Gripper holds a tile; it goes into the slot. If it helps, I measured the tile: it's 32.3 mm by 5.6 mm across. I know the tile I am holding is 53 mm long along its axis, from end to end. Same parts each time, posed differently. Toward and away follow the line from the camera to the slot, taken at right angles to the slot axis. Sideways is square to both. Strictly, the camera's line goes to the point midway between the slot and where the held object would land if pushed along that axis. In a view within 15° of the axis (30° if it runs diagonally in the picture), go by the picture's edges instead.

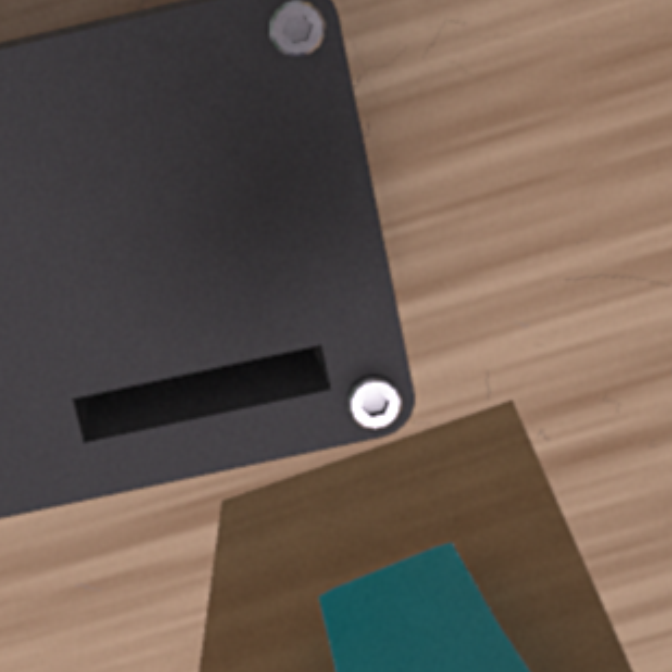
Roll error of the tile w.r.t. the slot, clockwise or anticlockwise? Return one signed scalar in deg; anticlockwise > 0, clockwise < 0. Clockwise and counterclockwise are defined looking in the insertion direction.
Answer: +11
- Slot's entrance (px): [201, 394]

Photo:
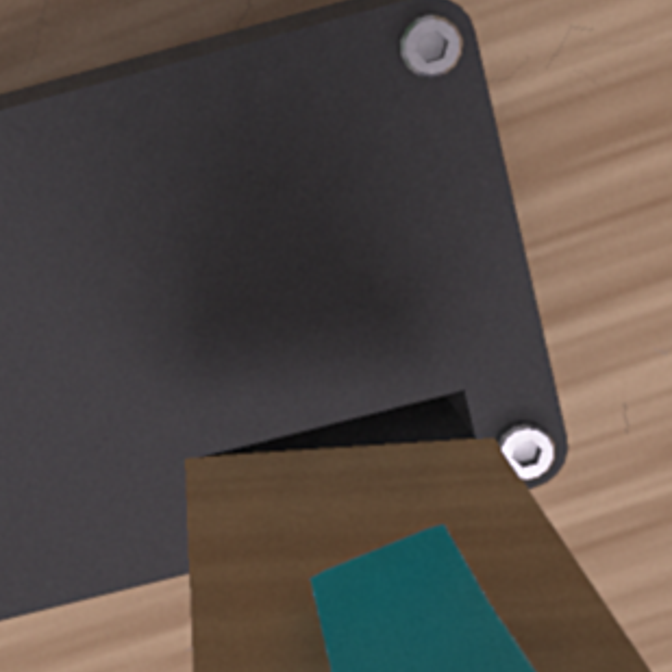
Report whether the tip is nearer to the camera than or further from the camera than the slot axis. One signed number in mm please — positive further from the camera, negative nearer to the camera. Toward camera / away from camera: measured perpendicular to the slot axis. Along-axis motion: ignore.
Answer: -4.2
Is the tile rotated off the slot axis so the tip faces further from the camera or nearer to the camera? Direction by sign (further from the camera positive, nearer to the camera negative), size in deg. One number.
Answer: 0
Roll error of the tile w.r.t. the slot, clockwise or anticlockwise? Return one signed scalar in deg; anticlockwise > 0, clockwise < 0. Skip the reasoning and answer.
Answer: -11
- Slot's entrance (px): [334, 448]

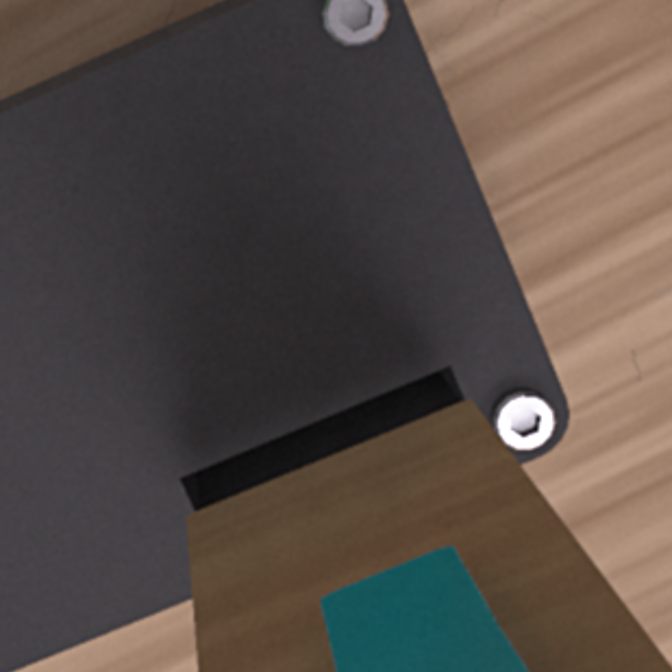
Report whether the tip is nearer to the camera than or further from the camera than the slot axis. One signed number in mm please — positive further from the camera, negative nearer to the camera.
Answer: 0.0
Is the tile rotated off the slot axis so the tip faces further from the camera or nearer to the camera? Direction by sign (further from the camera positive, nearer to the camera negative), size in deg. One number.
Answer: 0
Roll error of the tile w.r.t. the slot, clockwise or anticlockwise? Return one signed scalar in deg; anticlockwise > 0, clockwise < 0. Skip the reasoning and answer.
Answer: 0
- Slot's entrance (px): [324, 446]
